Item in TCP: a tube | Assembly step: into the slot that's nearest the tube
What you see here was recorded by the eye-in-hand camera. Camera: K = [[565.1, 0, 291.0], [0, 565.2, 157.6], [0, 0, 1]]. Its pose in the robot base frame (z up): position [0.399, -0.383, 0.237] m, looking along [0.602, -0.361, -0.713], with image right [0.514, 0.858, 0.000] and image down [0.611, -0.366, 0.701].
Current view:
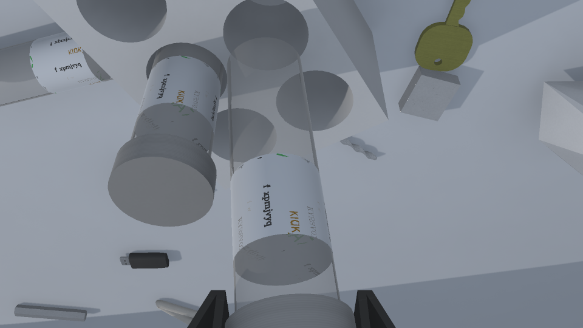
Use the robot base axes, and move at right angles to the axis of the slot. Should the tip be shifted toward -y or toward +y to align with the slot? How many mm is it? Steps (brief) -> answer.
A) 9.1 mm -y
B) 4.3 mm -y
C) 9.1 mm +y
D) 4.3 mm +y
Move to the right ≈ 0.0 mm, along [0.58, 0.81, 0.00]
Move further from the camera ≈ -7.4 mm, along [0.81, -0.58, 0.00]
y: 0.0 × 0.81 + -7.4 × -0.58 = 4.3 mm
Answer: D
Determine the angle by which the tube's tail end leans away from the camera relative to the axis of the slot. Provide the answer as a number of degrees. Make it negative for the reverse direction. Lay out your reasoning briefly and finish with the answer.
If it were straight, the tube would be seen about 35° from end-on
It's seen about 40° from end-on
Its tail end leans 40 - 35 = 5° further from the camera, so its tip points nearer to the camera
Answer: 5
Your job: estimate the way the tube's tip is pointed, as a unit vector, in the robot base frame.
[-0.12, -0.04, -0.99]
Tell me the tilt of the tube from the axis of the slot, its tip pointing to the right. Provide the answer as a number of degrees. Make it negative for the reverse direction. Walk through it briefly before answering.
Tip at [264, 65]
50 mm back along its center line: [274, 176]
If it were straight, that would be at [258, 167]
The difference has a component of 17.6 px to the right
At about 3.44 px/mm, that's 17.6 / 3.44 = 5.1 mm
Its tail end leans asin(5.1 / 50) = 6° that way, so its tip points to the left
Answer: -6
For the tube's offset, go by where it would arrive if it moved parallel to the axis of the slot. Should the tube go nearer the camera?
Yes
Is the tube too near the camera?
No
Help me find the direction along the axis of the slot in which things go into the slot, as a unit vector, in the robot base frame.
[0.00, 0.00, -1.00]
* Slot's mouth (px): [265, 35]
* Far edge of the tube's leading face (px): [262, 90]
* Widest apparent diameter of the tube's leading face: 67 px
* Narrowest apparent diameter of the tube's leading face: 52 px
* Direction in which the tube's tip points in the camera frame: [-0.10, -0.76, 0.65]
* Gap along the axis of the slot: 7.9 mm
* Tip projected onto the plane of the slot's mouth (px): [264, 53]
